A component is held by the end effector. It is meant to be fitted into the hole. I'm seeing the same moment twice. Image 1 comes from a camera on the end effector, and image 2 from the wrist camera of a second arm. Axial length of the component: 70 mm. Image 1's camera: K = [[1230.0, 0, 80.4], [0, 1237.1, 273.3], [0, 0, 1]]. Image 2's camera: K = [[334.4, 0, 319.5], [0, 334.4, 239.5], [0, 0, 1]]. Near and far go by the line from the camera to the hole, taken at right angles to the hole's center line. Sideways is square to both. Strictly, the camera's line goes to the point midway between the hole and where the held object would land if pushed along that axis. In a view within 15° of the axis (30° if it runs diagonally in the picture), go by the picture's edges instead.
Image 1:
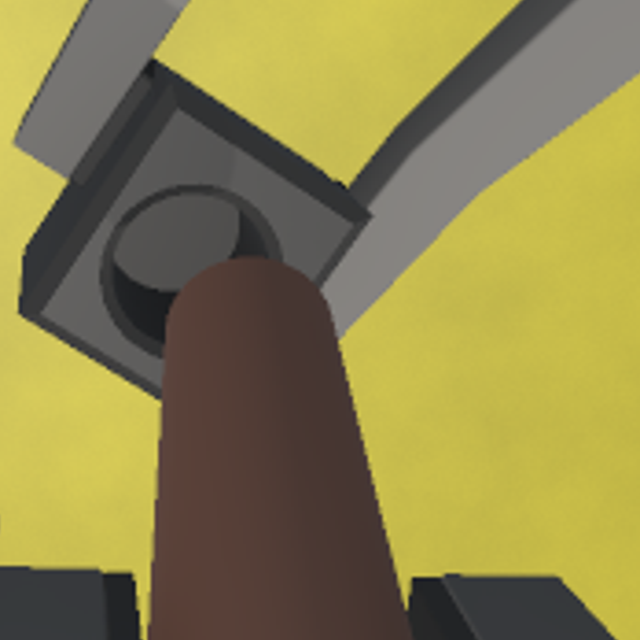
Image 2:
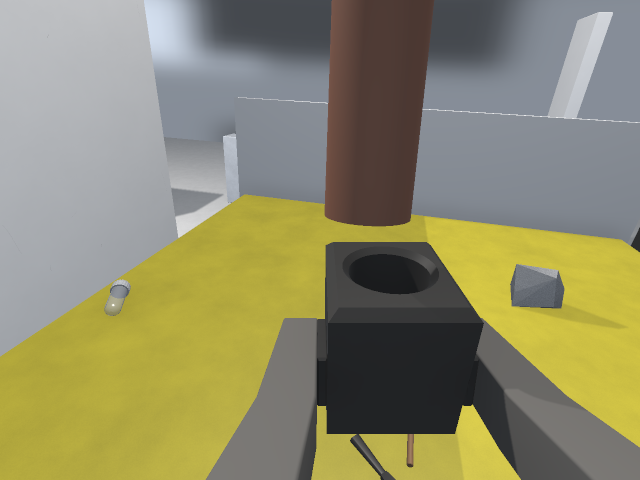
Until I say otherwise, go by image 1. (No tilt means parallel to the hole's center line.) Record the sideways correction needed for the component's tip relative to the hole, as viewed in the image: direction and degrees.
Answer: Left, 8°

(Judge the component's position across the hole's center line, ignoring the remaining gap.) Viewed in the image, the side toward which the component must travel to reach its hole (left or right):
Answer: Left

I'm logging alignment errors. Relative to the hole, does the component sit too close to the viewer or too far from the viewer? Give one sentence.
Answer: It sits too far from the viewer.

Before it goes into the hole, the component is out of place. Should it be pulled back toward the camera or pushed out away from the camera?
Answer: Pulled back

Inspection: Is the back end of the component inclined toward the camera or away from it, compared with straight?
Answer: The back end is inclined 3° away from the camera.

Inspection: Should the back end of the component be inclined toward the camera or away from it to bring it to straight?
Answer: The back end should be inclined 3° toward the camera.
